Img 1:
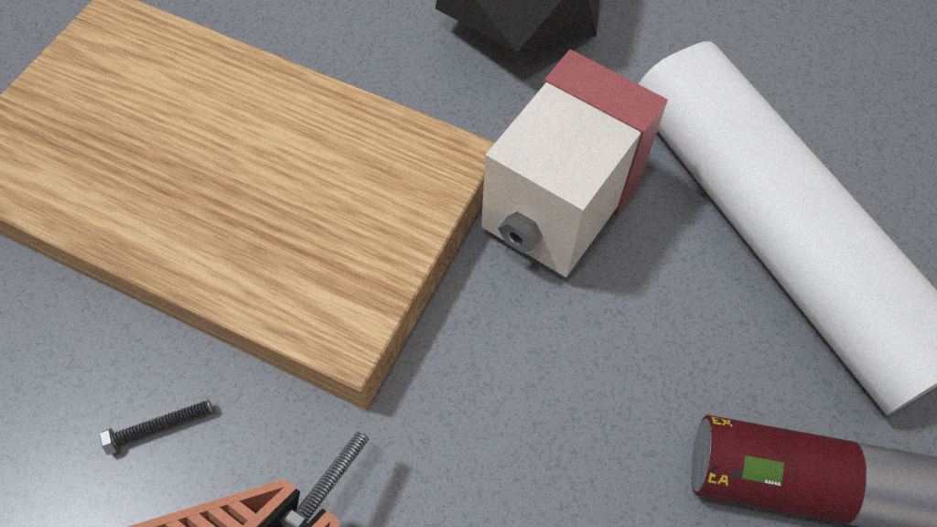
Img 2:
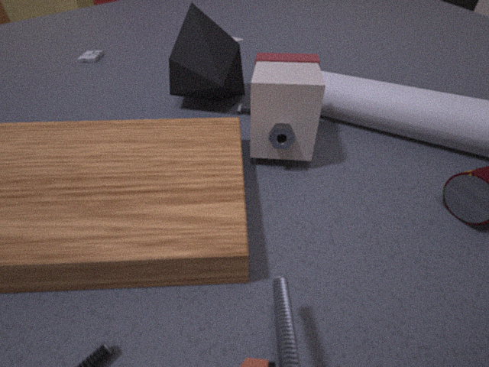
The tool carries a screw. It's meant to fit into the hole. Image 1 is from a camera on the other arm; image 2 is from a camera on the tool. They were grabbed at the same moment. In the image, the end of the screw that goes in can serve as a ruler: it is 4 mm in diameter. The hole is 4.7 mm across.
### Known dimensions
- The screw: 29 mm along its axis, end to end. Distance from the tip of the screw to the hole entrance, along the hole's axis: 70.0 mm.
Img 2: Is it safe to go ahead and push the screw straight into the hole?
Not yet. Swing the screw's rear end 5.2° to the left and 14.6° away from the viewer, pivoting on its tip. Then slide it straight in.
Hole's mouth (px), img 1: (515,238)
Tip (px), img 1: (363,435)
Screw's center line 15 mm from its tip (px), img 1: (327,481)
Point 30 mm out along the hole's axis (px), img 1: (454,317)
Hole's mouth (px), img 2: (281,139)
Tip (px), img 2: (279,281)
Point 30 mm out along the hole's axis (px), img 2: (281,181)
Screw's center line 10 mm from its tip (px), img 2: (283,316)
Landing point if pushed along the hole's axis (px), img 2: (281,139)
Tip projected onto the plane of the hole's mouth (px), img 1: (515,238)
